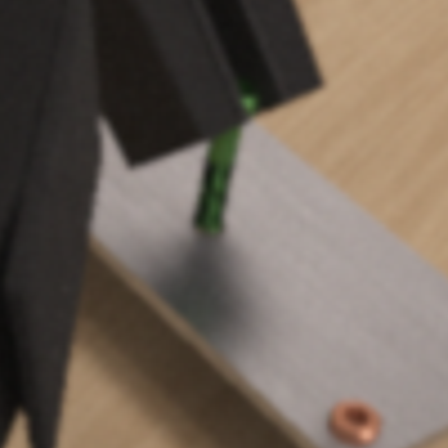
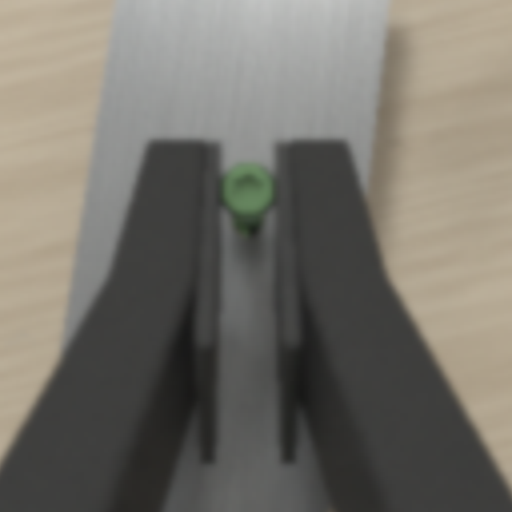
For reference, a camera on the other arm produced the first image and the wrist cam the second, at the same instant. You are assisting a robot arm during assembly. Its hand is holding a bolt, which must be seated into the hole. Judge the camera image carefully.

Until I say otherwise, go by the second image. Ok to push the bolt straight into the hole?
Yes. It's lined up and straight, so slide it straight in.
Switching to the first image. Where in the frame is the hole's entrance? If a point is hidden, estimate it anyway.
x=209, y=224
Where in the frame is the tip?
x=207, y=222
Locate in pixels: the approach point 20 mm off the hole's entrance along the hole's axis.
x=236, y=94
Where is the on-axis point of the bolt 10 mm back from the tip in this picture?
x=220, y=159
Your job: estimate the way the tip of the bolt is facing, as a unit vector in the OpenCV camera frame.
[-0.20, 0.82, 0.54]
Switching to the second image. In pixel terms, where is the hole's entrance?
x=247, y=219
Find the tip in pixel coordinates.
x=248, y=221
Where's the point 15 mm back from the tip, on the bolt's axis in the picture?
x=248, y=198
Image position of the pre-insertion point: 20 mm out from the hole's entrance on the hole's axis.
x=247, y=188
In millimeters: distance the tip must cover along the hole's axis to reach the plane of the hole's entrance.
0.2 mm
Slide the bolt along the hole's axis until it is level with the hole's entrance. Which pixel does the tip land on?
x=248, y=221
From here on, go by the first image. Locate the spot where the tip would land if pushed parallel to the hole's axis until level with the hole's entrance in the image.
x=207, y=223
